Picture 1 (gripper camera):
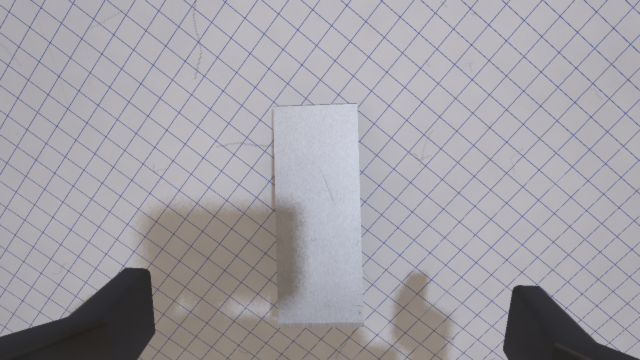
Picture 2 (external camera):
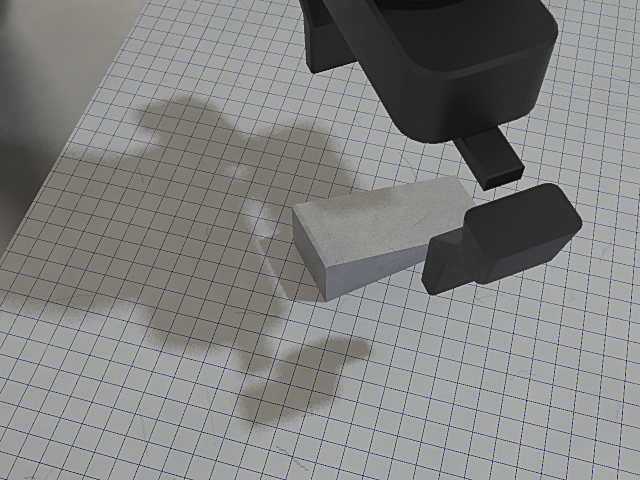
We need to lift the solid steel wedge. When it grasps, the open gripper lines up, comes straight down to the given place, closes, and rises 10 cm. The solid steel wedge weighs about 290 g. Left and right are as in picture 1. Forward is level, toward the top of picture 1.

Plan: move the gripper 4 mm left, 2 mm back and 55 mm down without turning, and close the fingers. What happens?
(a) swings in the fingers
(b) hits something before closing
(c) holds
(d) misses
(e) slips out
c

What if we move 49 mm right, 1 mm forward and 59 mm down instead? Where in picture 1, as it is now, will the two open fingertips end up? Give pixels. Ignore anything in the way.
[337, 223] and [580, 233]

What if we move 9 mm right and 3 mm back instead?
[185, 312] and [539, 329]
